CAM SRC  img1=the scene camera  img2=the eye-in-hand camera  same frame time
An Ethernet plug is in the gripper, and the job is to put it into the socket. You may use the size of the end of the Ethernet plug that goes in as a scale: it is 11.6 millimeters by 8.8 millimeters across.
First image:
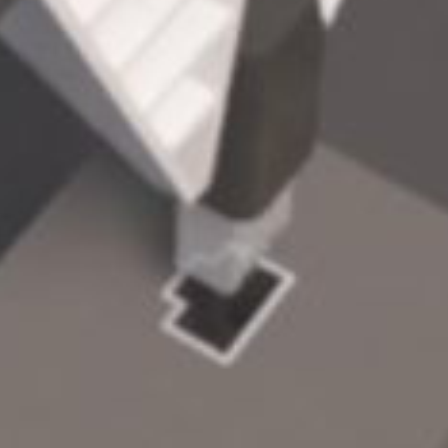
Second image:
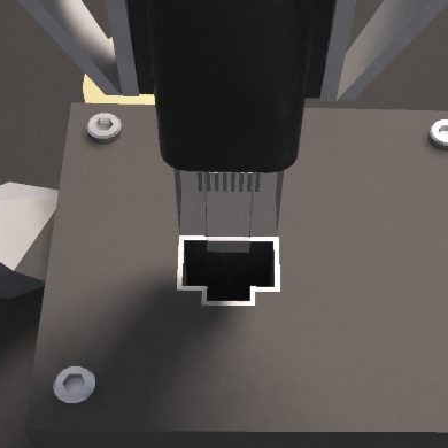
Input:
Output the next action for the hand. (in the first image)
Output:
It's lined up and straight, so guide it straight in.

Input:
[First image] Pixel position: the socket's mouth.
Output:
(228, 301)

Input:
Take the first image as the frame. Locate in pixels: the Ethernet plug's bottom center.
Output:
(233, 244)

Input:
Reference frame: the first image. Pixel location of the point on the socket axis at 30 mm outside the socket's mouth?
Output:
(237, 135)

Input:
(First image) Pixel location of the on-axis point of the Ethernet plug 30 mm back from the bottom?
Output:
(244, 68)

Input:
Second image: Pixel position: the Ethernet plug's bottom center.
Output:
(228, 215)

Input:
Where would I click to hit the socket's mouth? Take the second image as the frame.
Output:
(228, 263)

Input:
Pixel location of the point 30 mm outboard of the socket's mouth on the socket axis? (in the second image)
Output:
(230, 103)

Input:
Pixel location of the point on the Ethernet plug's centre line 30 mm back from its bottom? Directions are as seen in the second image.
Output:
(230, 13)

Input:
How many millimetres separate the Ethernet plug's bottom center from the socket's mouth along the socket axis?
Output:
11 mm

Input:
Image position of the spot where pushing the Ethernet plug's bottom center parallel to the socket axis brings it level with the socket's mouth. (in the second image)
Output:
(228, 262)

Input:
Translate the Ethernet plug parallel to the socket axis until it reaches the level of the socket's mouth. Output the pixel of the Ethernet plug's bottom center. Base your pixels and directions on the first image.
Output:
(229, 301)
